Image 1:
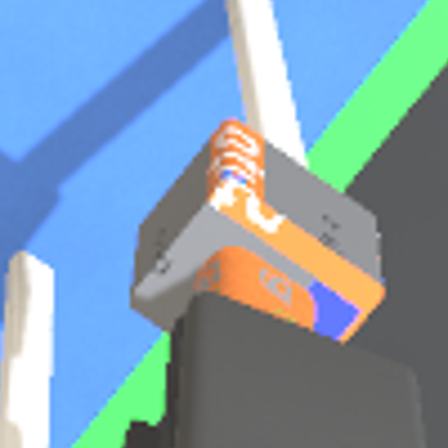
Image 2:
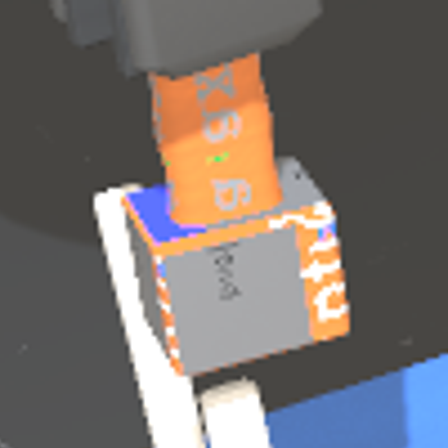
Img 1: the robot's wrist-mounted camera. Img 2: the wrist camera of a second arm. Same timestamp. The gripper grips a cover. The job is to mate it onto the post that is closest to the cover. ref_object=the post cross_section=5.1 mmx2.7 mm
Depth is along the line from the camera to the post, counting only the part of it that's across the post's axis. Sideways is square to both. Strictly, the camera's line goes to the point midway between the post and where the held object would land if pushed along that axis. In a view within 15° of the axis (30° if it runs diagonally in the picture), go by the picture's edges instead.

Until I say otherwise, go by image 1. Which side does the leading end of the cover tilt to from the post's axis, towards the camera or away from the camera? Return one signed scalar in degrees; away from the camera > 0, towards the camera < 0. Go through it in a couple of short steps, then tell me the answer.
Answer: Leading end at [256, 224]
10 mm back along its center line: [256, 281]
If it were straight, that would be at [265, 280]
The difference has a component of 0.1 px towards the camera
At about 11.45 px/mm, that's 0.1 / 11.45 = 0.0 mm
Its rear end leans asin(0.0 / 10) = 0° that way
Answer: 0
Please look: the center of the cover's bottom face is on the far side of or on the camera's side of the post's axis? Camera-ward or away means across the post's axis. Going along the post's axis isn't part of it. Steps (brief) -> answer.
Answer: Image 1: leading end at [256, 224], post at [288, 206]
Image 2: leading end at [246, 324], post at [227, 388]
Let g be the gap along the axis, d the offset away from image 1's camera, and s the offset to the right in image 1
s ≈ -2.9 mm
In image 1 it looks 0.9 mm out along the axis: 0.43 g + 0.9 d + 0.02 s = 0.9
In image 2 it looks 5.4 mm out along the axis: 0.83 g + 0.32 d - 0.47 s = 5.4
Solving: g = 5.5 mm, d = -1.5 mm
Answer: Camera's side
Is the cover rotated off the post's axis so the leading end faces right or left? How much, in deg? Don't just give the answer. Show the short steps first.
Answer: Leading end at [256, 224]
10 mm back along its center line: [256, 281]
If it were straight, that would be at [265, 280]
The difference has a component of 9.9 px left
At about 12.49 px/mm, that's 9.9 / 12.49 = 0.8 mm
Its rear end leans asin(0.8 / 10) = 5° that way, so its leading end points right
Answer: Right, 5°
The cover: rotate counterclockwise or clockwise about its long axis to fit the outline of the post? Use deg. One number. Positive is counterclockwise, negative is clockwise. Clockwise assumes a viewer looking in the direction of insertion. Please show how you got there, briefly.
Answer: Across its leading end, its midline runs from [180, 172] to [332, 277]
Matched to the post, that would run from [181, 171] to [331, 277]
So it's rolled about 0°
Answer: 0
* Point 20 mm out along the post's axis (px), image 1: [310, 318]
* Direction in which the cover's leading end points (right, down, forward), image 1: [0.01, -0.23, 0.97]
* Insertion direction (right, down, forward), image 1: [-0.07, -0.21, 0.97]
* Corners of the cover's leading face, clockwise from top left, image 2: [140, 315], [309, 271], [353, 333], [179, 381]
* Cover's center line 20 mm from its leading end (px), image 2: [214, 131]
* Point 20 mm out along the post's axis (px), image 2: [185, 207]
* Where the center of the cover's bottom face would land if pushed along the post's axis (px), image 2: [256, 372]
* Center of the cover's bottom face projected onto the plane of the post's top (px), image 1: [252, 197]
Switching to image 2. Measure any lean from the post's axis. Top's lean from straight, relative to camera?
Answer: 4° away from the camera.
